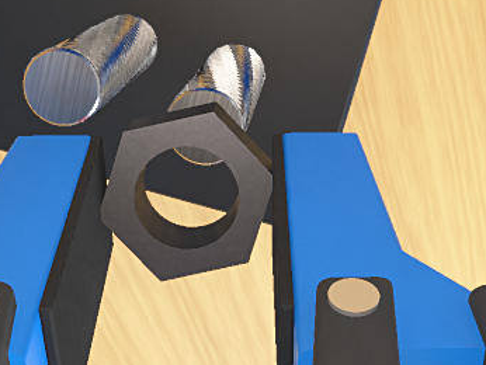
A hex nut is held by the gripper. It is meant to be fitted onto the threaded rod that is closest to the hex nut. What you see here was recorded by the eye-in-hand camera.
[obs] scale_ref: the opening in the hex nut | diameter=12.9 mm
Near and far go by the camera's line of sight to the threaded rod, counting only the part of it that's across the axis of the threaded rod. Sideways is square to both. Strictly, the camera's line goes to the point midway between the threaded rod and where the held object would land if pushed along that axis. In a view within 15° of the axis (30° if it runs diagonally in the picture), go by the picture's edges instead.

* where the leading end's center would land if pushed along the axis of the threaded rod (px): [203, 156]

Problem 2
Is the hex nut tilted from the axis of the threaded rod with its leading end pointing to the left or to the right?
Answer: left

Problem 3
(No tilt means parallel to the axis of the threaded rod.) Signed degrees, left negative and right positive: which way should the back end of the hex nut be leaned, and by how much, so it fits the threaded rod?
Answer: -2.0°
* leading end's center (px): [192, 180]

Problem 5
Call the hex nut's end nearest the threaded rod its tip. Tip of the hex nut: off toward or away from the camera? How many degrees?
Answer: Away, 6.3°
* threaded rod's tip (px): [204, 127]
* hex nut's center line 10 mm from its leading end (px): [186, 197]
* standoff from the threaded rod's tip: 11.5 mm

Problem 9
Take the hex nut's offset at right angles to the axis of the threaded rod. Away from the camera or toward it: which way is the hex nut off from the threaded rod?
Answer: away

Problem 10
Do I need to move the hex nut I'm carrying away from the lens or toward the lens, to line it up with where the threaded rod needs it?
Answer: I need to move it toward the lens.
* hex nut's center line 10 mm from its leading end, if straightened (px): [180, 204]
